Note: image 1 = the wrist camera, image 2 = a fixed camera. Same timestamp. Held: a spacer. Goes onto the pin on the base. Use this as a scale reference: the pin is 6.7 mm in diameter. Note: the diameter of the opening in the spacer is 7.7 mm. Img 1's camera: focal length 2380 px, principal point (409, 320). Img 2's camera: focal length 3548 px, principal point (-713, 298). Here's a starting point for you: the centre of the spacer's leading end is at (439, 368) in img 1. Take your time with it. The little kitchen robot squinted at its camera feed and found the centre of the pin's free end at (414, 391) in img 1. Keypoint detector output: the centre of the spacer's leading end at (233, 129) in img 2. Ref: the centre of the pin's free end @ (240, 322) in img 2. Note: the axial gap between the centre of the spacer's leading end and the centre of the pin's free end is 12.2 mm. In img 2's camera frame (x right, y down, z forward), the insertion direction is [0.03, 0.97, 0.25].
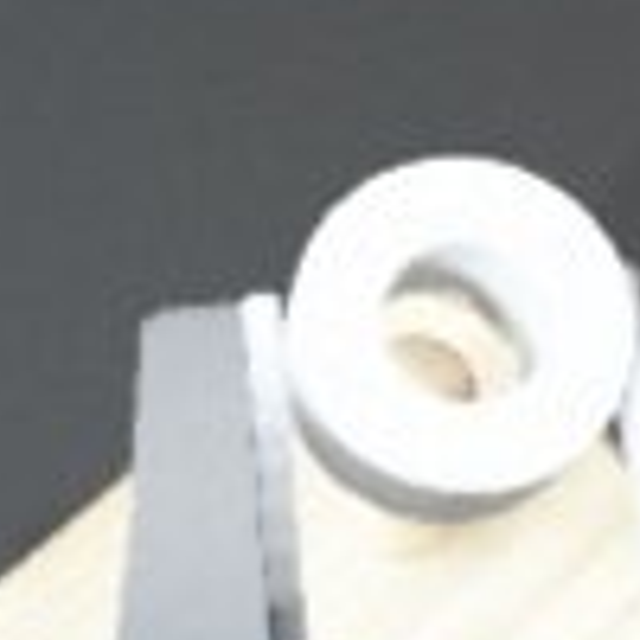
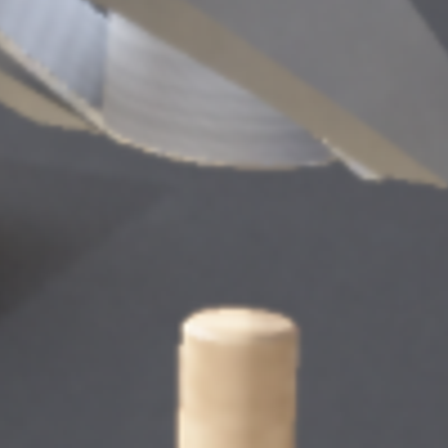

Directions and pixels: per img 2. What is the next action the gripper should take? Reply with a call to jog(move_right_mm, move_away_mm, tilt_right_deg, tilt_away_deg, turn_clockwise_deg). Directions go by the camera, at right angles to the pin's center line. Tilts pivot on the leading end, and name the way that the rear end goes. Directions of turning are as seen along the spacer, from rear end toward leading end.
jog(0.8, 2.4, -3, 5, 0)

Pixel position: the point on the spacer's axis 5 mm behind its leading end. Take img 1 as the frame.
(455, 340)

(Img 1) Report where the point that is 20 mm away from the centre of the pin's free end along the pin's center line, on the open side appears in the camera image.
(428, 267)

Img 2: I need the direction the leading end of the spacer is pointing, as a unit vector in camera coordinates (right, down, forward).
[-0.01, 0.94, 0.34]

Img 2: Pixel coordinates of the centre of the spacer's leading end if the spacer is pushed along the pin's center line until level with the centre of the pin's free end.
(225, 331)

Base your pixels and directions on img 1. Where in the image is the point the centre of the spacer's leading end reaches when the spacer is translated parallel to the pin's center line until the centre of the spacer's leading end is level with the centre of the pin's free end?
(430, 435)
